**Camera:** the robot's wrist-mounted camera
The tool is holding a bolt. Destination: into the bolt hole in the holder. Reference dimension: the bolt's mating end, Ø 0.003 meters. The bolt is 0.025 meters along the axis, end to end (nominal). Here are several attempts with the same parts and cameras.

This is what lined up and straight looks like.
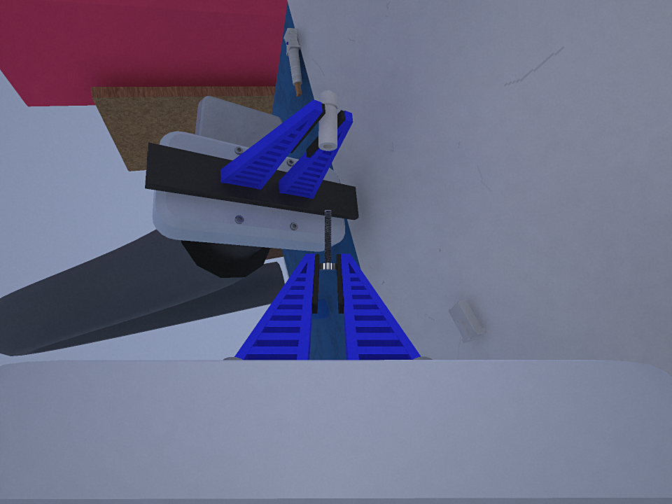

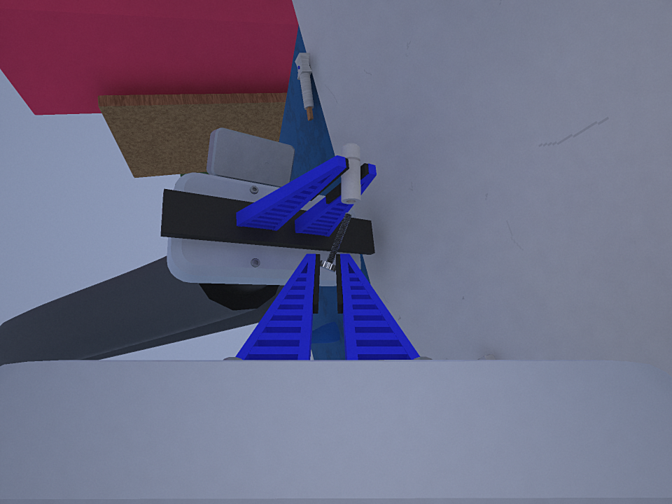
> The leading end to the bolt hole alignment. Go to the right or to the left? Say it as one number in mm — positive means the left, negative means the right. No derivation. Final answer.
-1.0
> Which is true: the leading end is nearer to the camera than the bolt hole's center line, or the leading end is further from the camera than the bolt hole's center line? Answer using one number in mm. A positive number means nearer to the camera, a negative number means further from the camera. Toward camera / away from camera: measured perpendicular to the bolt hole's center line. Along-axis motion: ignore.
-1.4
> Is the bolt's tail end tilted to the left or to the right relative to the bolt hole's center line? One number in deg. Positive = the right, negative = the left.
-21.5
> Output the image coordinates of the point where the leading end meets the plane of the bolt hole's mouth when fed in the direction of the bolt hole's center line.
(348, 202)

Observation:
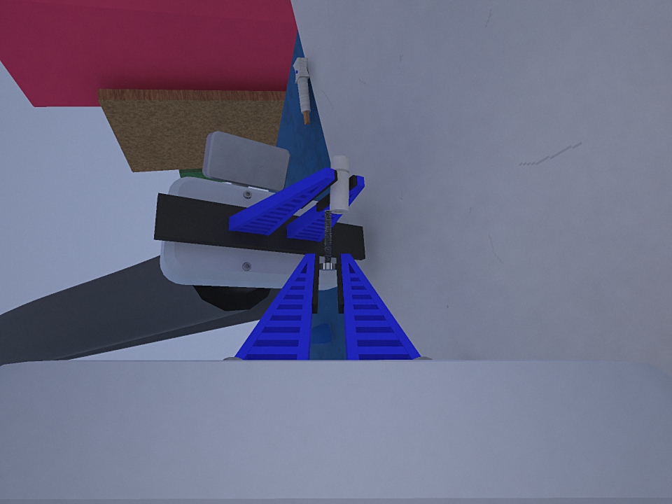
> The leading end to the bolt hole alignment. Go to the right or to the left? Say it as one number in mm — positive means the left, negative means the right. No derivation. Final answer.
-4.7
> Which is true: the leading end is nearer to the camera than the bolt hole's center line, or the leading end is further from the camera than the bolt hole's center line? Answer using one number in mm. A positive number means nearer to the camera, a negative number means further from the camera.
3.3
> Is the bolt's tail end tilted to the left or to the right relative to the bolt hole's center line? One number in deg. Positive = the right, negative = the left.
1.3
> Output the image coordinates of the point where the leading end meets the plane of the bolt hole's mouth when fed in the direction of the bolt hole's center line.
(328, 209)

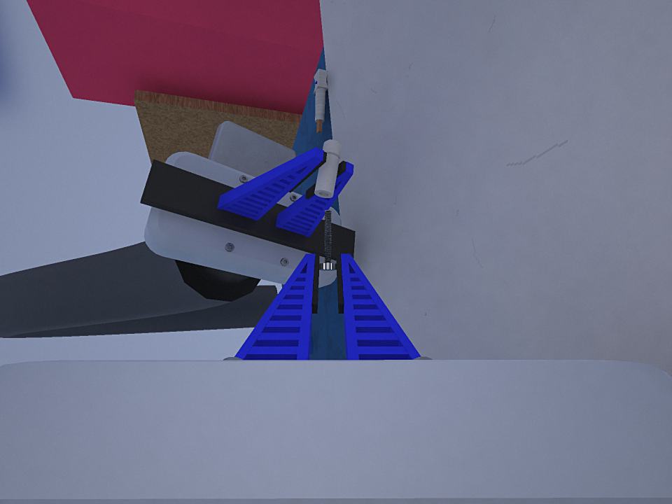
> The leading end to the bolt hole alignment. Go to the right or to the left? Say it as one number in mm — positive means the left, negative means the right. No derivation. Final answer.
3.0
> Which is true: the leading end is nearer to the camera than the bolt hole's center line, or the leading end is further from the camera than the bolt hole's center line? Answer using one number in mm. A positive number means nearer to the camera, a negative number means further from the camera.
0.6
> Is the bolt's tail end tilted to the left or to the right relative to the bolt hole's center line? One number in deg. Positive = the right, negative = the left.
9.9
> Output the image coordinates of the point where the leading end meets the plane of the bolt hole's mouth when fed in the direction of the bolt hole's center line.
(330, 195)

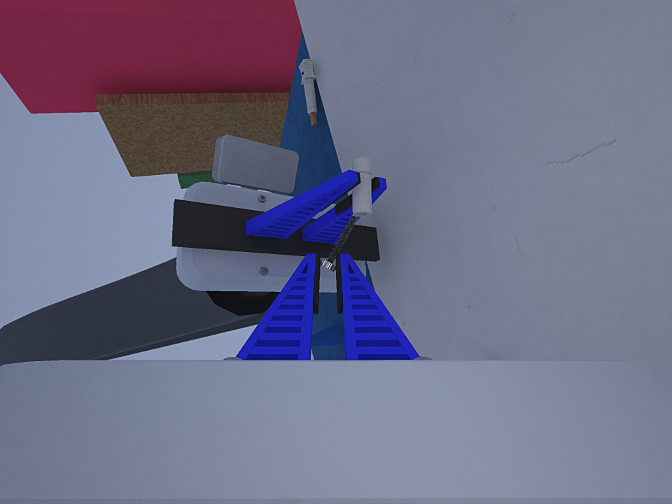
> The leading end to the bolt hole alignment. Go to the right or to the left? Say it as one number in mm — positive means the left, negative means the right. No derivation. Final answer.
-3.0
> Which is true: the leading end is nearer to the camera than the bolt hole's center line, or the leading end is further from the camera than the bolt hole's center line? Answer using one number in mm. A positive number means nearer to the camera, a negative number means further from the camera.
2.2
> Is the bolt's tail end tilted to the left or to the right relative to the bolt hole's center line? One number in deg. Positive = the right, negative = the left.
-28.6
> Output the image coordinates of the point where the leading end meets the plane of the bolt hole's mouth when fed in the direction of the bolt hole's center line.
(354, 213)

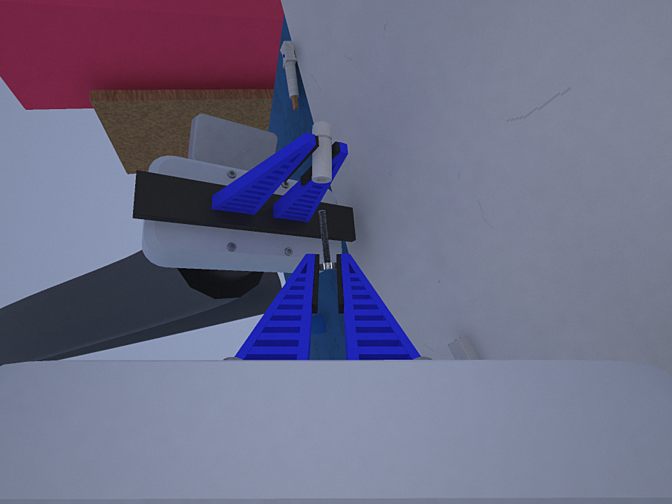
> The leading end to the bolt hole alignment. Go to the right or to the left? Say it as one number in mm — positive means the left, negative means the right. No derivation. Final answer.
0.1
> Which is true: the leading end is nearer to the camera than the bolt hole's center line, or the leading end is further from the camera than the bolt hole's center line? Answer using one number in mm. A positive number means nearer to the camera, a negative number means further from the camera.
-4.2
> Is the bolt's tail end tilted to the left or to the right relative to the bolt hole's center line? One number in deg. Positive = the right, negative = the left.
6.2
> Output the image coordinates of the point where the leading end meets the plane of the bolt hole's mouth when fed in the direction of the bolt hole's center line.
(322, 183)

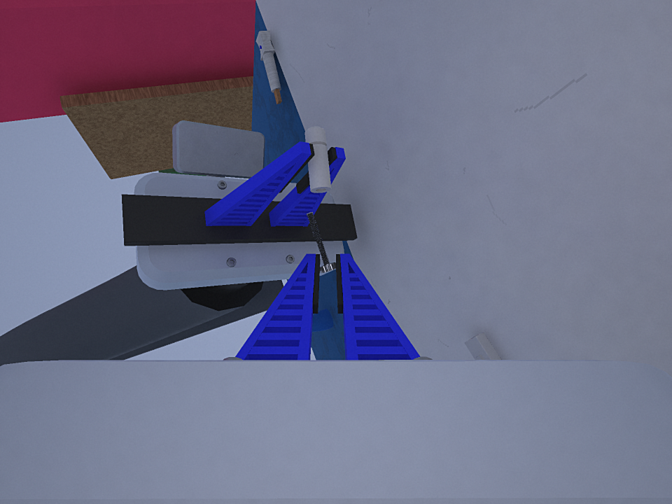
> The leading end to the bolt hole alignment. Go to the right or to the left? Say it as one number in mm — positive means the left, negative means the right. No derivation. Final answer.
-5.4
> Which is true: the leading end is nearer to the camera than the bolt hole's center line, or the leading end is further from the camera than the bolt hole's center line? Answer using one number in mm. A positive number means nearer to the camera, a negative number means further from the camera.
-8.1
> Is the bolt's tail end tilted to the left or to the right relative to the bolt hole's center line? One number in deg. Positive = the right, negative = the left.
13.0
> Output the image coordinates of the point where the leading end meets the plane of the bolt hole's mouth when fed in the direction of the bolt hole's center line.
(307, 196)

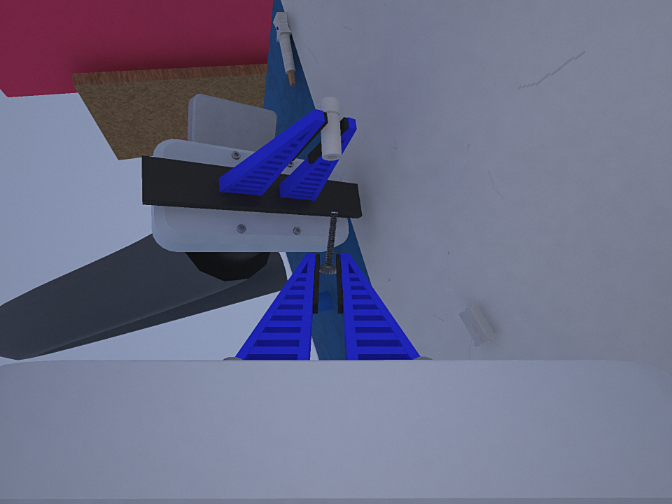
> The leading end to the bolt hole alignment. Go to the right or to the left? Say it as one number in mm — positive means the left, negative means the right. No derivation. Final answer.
0.0
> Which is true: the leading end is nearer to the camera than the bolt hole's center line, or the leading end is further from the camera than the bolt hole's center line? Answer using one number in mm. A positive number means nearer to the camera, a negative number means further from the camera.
2.0
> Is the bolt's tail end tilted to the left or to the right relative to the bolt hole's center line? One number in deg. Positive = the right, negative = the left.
-9.4
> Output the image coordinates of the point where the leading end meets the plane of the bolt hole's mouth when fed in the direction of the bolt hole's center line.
(331, 155)
